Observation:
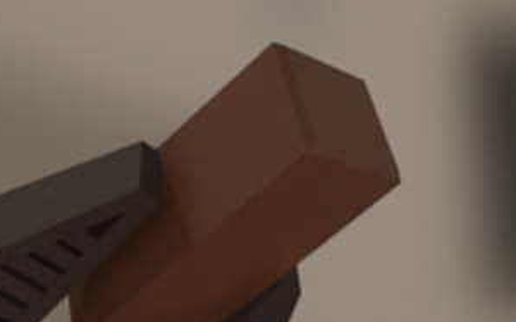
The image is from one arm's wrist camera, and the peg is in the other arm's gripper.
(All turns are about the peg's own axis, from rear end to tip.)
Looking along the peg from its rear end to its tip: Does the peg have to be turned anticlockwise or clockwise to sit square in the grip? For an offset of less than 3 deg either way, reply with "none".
anticlockwise
